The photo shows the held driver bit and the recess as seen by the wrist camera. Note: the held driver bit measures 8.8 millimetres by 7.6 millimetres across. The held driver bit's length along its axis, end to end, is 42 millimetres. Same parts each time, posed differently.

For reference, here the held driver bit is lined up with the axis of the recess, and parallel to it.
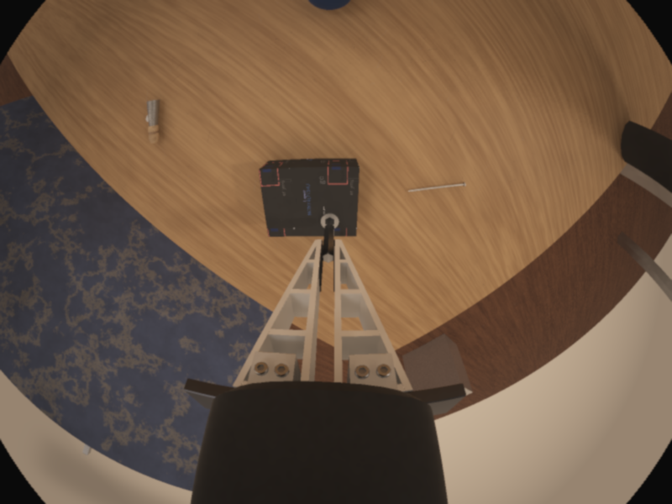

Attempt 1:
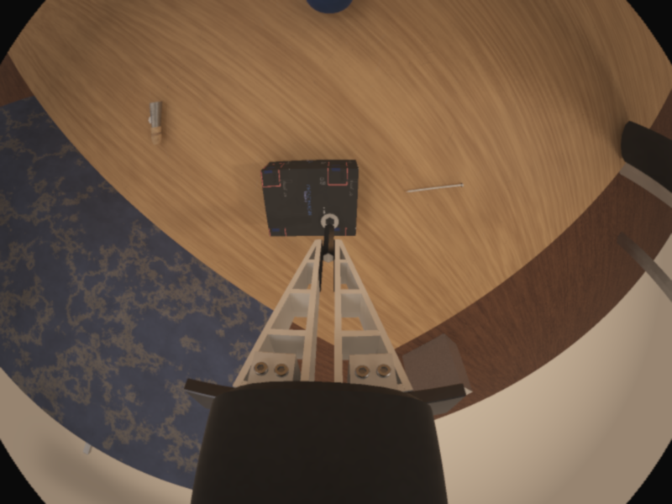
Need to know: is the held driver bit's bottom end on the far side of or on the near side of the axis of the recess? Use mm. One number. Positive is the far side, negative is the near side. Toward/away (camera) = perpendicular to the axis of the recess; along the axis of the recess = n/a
-2.2
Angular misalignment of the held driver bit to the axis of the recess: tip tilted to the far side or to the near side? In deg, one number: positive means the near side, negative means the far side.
0
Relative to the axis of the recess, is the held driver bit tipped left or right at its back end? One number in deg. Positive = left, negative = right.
0

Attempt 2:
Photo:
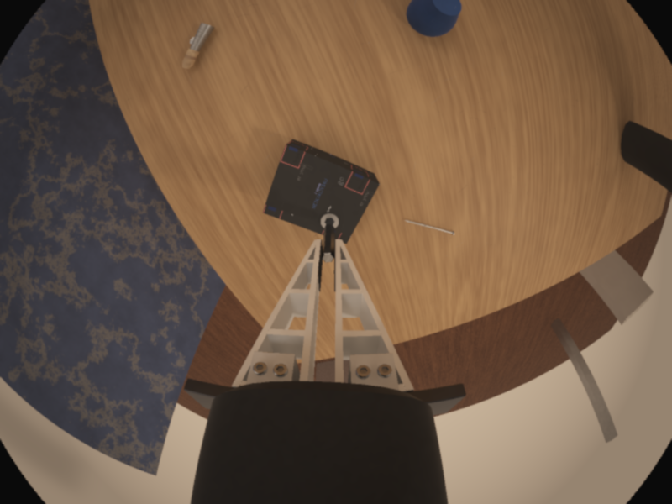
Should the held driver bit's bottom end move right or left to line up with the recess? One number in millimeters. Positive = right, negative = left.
0.0
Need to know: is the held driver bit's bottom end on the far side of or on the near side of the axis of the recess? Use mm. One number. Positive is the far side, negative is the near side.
0.0
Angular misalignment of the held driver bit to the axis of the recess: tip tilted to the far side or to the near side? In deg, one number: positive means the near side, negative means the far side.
0
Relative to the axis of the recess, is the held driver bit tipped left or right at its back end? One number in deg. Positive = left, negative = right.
0

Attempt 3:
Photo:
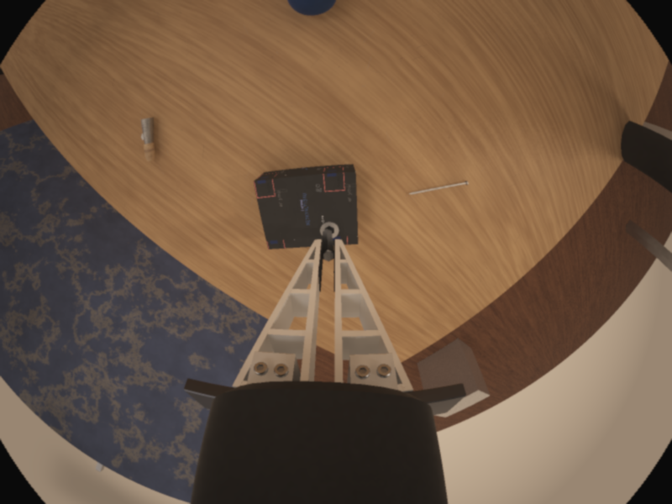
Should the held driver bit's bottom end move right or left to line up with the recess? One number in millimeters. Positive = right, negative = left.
1.6
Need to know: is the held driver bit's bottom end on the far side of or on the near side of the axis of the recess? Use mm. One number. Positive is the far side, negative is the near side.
1.9
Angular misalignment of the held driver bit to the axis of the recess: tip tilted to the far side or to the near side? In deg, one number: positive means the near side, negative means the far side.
-7
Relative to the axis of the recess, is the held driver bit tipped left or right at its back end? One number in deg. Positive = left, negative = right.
-3

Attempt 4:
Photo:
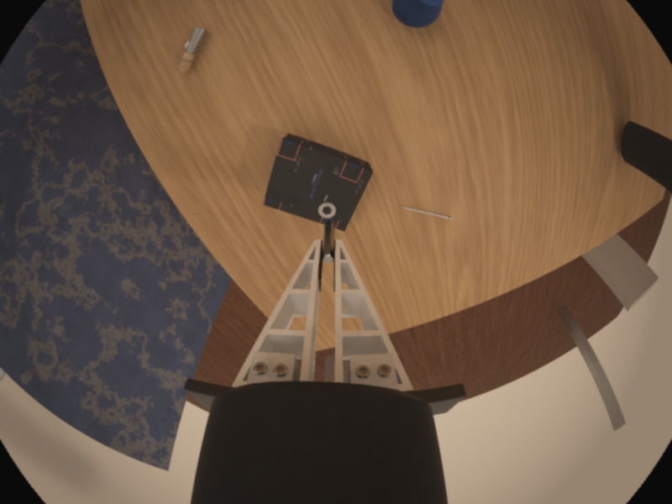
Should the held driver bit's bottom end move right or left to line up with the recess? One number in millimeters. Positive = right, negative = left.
-2.6
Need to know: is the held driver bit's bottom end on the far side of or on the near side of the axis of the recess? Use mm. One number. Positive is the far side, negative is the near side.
0.5
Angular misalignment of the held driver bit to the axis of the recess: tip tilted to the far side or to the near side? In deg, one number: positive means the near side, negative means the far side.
5
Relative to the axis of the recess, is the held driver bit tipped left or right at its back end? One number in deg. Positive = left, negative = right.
0

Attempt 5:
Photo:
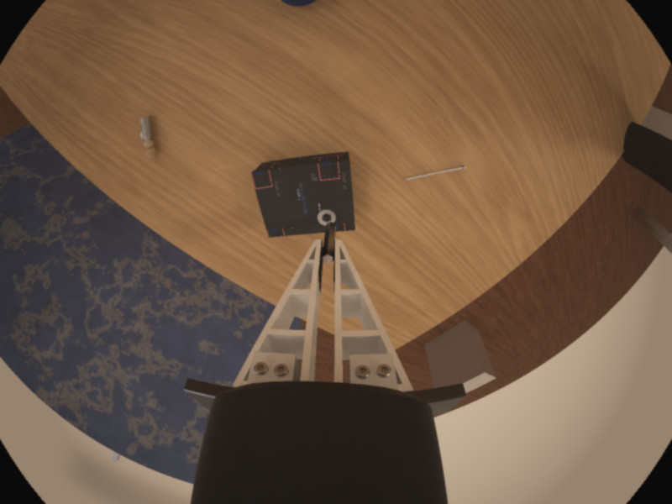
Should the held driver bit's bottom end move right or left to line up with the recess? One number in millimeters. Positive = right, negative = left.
-4.3
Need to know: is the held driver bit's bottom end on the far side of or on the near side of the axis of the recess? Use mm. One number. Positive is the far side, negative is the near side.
0.6
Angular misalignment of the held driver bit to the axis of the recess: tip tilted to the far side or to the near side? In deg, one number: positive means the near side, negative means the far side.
2
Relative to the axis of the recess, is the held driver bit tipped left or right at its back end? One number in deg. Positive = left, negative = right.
1
